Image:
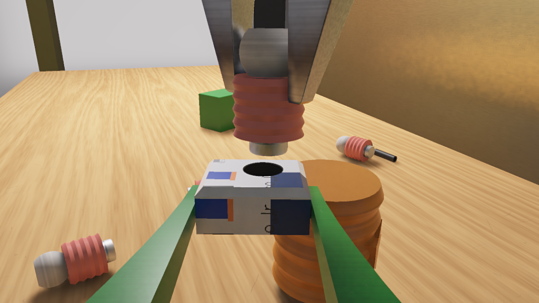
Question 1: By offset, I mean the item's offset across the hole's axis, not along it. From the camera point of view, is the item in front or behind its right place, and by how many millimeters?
In front, 12 mm
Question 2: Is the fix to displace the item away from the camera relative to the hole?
Yes
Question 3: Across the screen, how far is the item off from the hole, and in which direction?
2 mm to the right
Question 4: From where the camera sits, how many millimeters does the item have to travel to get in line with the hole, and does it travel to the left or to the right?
2 mm, to the left
